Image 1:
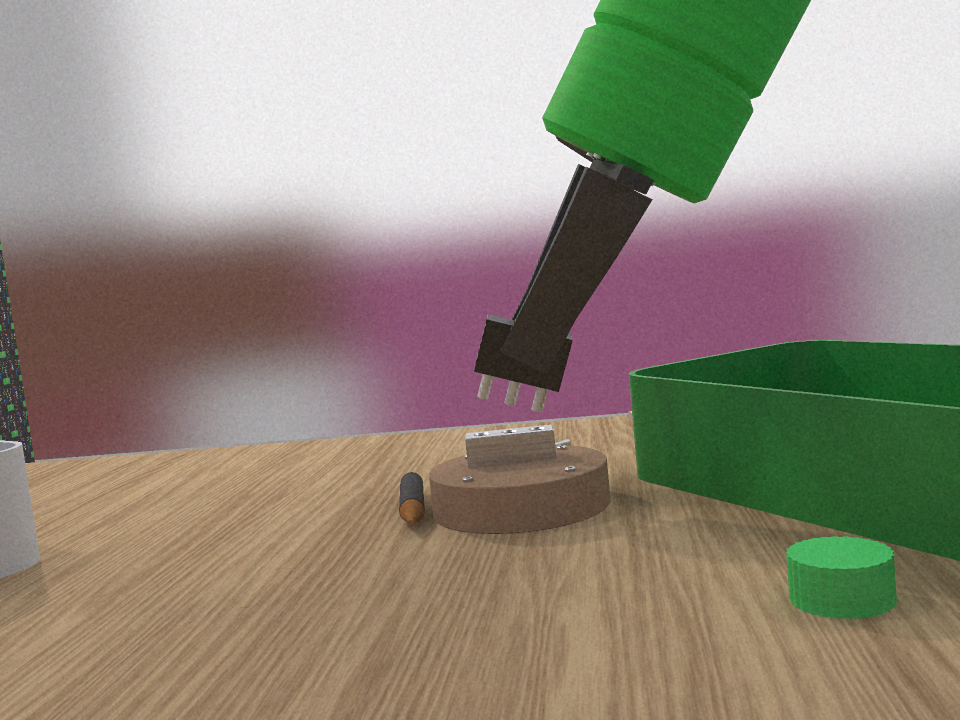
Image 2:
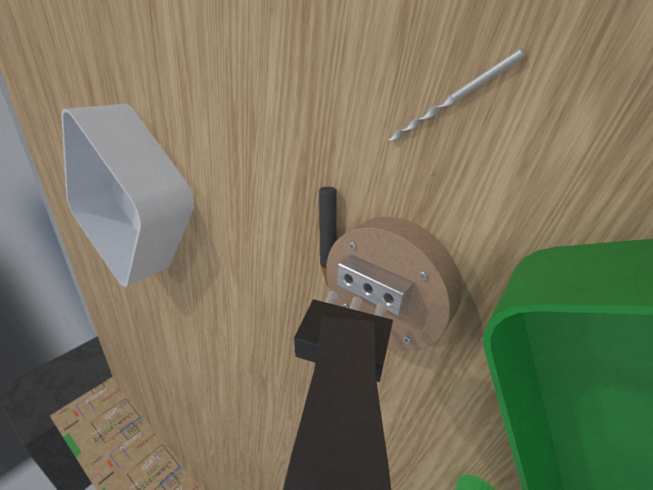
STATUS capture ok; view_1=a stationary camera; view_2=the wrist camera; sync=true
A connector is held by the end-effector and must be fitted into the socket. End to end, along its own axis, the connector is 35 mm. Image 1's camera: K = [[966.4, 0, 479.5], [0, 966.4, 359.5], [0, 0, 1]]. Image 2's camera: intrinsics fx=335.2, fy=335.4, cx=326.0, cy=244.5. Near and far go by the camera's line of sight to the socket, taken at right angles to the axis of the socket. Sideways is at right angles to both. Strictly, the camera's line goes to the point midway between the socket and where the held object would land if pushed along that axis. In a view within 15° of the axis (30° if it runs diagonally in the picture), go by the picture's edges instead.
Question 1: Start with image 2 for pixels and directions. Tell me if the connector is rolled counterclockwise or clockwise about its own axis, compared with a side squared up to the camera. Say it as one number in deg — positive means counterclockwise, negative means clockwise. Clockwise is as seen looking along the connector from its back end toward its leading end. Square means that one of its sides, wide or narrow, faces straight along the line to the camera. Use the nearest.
+9

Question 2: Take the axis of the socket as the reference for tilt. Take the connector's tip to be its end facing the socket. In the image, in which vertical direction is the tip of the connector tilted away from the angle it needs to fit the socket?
Up

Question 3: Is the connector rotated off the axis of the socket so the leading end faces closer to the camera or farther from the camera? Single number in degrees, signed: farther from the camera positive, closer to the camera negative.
+4
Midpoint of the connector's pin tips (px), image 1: (509, 403)
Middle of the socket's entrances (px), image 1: (509, 431)
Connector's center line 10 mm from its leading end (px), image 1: (515, 382)
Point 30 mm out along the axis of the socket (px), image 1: (502, 362)
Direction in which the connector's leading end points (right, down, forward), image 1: [-0.23, 0.95, 0.22]
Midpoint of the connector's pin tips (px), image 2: (357, 300)
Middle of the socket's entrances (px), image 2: (367, 289)
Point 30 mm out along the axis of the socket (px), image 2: (332, 320)
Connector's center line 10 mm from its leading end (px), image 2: (352, 315)
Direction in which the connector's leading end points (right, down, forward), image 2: [0.31, -0.57, 0.76]
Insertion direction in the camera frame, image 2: [0.61, -0.38, 0.70]
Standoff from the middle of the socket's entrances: 12 mm
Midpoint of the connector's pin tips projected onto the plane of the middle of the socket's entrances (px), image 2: (369, 288)
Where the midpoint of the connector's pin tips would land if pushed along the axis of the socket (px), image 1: (512, 430)
